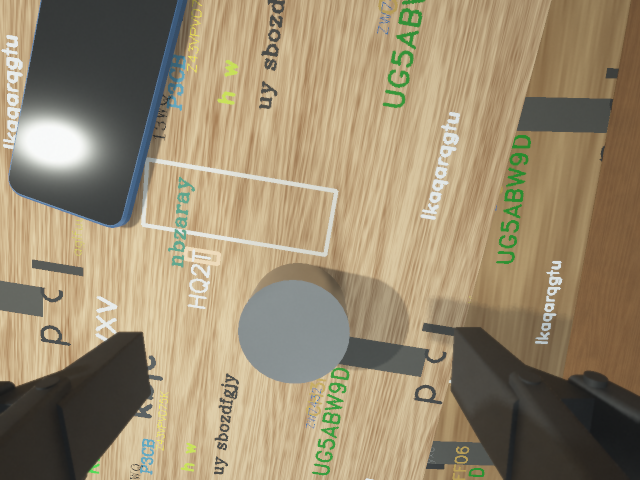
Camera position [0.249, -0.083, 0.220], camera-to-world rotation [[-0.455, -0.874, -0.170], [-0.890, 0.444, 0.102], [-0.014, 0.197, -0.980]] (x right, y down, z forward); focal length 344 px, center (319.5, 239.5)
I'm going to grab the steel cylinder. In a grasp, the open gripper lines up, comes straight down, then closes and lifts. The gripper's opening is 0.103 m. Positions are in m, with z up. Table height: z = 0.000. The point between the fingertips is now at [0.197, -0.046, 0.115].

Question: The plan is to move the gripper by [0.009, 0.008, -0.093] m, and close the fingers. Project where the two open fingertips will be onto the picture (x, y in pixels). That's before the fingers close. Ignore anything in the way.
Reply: [206, 271] and [377, 268]

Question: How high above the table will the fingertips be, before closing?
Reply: 0.021 m

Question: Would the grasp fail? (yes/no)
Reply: yes
